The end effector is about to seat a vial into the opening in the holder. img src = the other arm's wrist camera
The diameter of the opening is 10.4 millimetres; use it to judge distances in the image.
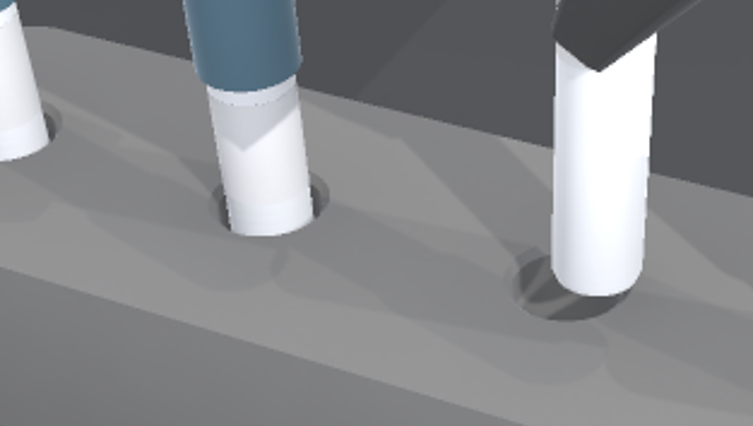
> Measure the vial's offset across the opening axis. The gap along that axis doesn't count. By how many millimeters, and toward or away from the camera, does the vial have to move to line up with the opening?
1 mm away from the camera.
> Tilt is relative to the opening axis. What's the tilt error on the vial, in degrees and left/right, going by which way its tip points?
2° left
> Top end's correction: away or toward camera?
toward
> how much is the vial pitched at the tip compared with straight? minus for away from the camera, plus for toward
+5°
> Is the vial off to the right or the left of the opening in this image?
The right
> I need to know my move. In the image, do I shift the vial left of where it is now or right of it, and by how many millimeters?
Left of it, 3 mm
